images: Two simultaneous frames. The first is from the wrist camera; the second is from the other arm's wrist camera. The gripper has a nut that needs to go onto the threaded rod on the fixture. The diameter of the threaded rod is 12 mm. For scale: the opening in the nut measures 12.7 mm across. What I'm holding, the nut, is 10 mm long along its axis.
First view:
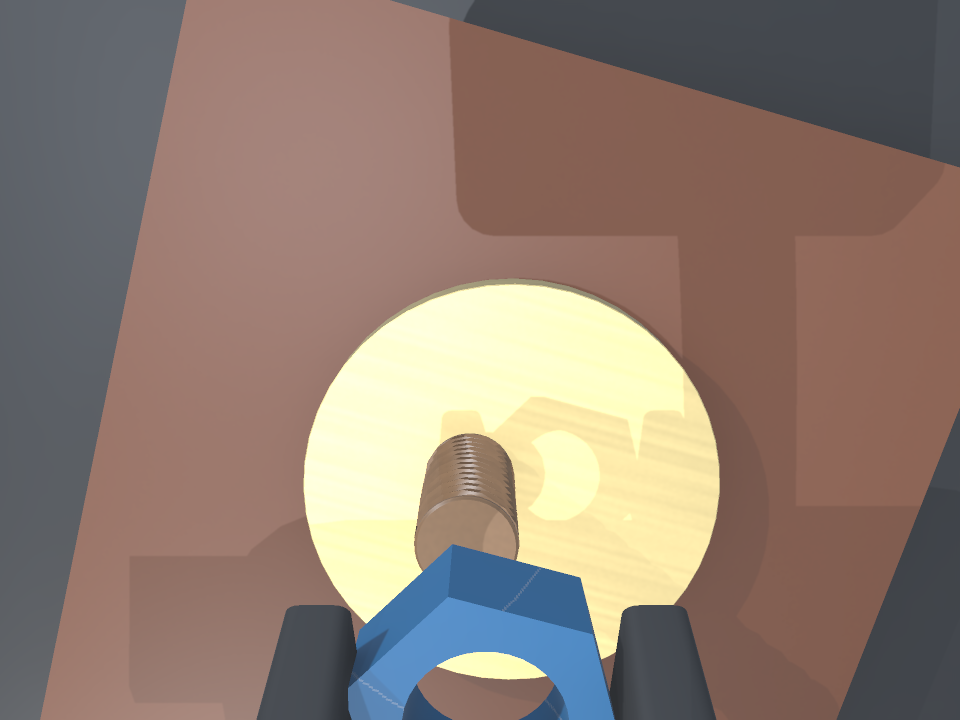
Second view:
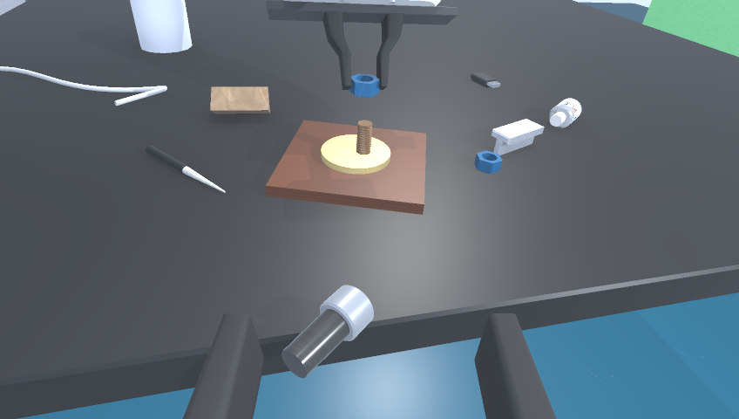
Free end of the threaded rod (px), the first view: [466, 546]
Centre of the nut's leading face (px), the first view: [485, 660]
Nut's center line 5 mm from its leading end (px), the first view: [485, 691]
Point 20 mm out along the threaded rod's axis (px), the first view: [462, 634]
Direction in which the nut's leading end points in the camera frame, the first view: [0.00, -0.22, 0.98]
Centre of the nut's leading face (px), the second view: [364, 92]
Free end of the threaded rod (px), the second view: [365, 123]
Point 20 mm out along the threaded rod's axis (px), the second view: [366, 98]
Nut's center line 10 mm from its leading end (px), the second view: [364, 78]
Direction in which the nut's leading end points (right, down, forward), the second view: [-0.06, 0.81, 0.59]
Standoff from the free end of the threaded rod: 24 mm
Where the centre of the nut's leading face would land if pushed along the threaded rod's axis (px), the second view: [362, 123]
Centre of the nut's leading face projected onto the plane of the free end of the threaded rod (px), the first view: [485, 547]
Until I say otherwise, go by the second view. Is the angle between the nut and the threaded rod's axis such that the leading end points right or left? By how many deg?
0°
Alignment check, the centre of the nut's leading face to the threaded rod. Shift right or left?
Right
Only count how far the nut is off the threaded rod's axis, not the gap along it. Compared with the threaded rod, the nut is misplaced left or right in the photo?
Left
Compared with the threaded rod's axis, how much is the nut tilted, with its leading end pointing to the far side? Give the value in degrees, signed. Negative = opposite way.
0
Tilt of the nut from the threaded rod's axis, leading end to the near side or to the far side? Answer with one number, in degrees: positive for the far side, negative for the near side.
0
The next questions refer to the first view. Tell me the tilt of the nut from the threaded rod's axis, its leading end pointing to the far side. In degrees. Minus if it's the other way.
0
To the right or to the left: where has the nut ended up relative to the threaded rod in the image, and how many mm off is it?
To the right, 2 mm
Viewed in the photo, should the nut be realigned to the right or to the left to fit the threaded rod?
Left
